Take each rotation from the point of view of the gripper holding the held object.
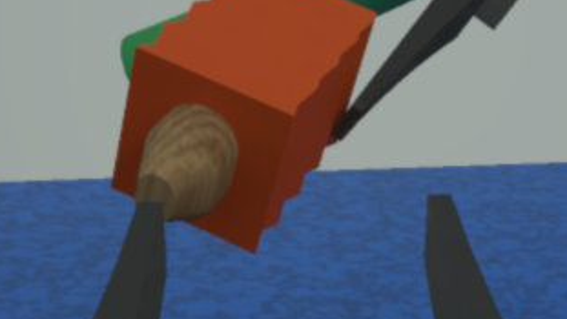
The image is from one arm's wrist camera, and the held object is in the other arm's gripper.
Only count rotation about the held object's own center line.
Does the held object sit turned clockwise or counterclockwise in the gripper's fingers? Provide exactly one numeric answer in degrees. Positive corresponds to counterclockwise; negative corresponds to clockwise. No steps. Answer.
-16
